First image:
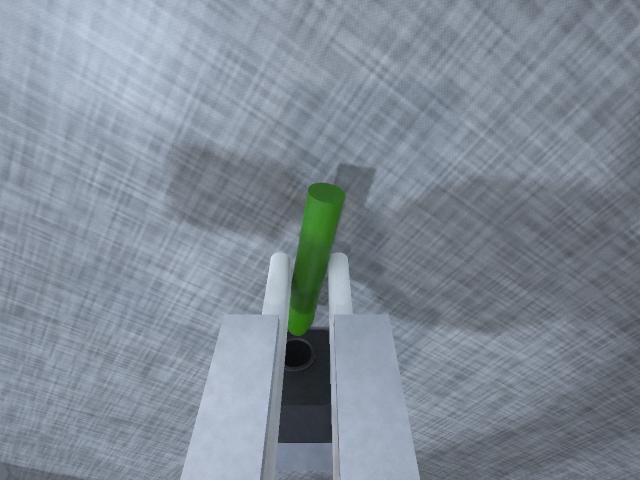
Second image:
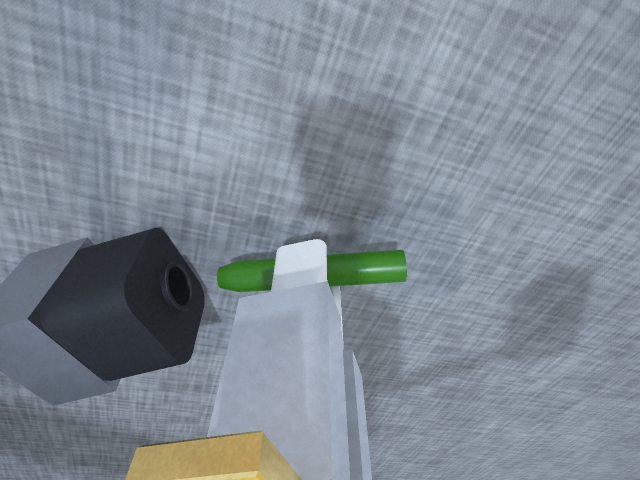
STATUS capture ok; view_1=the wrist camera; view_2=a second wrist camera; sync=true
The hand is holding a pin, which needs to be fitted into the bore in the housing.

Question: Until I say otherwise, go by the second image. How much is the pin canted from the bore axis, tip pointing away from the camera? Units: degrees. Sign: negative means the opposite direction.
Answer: -3.5
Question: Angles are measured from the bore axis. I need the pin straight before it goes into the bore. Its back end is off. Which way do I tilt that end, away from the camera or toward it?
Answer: Toward the camera.
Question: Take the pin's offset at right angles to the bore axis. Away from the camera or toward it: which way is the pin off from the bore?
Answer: away
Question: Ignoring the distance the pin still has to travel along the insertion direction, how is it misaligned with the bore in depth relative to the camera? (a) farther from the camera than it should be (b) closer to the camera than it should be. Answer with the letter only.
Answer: a
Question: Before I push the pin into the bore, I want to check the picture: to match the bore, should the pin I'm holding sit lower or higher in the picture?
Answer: higher
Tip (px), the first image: x=297, y=327
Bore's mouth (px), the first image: x=295, y=351
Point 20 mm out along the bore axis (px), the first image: x=293, y=325
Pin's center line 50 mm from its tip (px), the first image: x=313, y=253
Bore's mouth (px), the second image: x=180, y=285
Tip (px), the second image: x=220, y=277
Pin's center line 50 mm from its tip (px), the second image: x=334, y=270
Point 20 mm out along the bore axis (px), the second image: x=223, y=274
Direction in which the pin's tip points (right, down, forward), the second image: [-1.00, 0.07, 0.06]
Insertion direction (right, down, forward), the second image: [-0.96, 0.25, 0.11]
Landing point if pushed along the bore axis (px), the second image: x=183, y=287
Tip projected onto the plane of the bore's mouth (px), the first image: x=298, y=351
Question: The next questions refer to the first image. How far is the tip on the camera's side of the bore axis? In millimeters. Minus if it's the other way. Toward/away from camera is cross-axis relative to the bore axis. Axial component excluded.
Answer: 0
